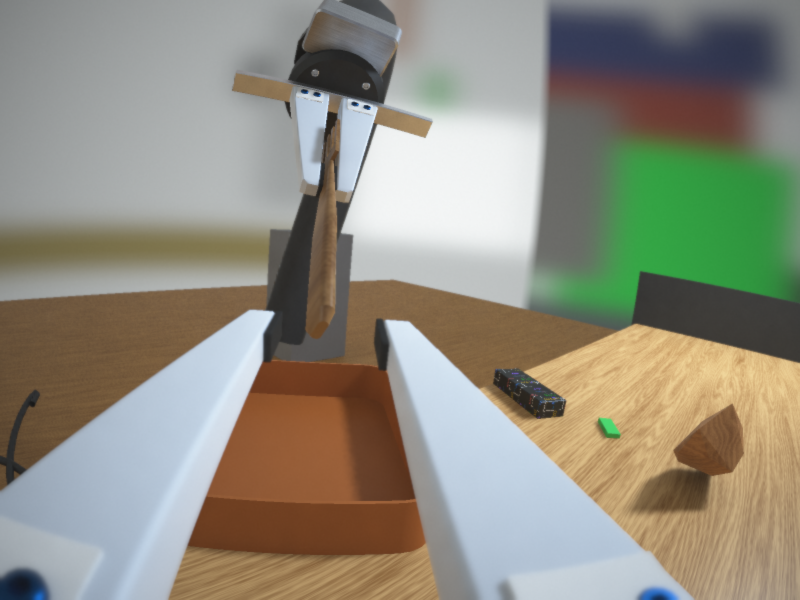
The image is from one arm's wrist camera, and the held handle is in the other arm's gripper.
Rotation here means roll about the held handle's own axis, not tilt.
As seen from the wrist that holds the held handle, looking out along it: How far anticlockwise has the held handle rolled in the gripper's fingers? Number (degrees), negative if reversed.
10
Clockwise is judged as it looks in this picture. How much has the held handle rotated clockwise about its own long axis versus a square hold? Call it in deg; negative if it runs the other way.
10
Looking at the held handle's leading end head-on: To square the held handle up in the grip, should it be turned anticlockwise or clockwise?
anticlockwise
